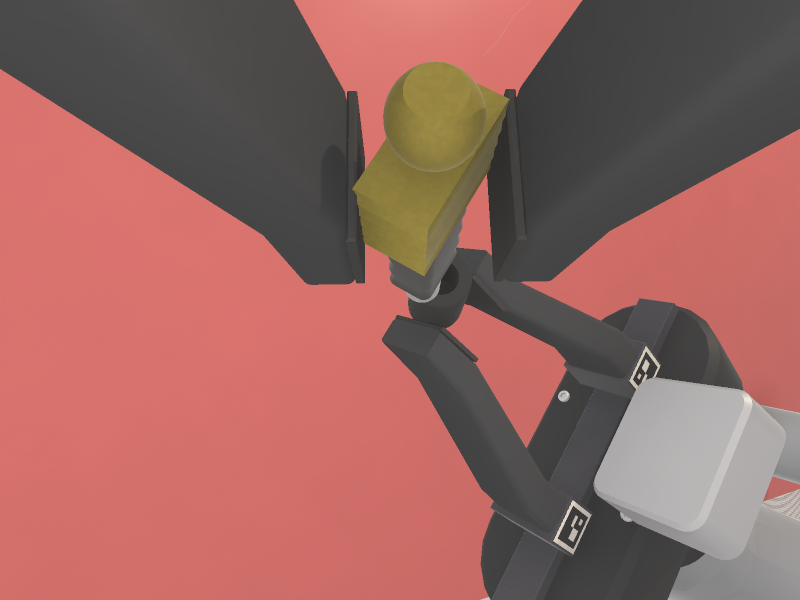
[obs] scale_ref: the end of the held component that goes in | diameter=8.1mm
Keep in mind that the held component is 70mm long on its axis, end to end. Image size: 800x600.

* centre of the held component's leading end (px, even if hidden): (421, 286)
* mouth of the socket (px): (440, 277)
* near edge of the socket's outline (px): (438, 294)
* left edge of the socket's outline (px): (422, 274)
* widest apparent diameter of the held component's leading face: 34 px
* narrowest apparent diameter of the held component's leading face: 32 px
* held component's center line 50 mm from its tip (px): (429, 180)
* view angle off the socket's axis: 19.5°
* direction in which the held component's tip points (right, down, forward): [0.01, 0.28, 0.96]
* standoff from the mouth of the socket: 12 mm
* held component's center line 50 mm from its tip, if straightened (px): (434, 175)
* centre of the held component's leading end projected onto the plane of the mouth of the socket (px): (420, 301)
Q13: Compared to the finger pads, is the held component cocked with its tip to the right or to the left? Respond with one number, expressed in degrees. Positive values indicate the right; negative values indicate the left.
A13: 0.9
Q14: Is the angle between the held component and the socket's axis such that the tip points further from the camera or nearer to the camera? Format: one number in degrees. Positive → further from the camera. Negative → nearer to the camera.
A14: 0.9
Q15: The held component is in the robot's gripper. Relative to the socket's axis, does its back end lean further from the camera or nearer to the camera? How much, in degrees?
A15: nearer, 0.9°
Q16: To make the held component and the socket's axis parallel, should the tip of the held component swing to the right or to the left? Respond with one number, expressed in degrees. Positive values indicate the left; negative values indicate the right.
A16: 0.7
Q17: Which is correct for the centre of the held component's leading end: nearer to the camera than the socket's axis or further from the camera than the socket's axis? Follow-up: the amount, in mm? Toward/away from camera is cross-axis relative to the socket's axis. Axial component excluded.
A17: nearer, 7 mm
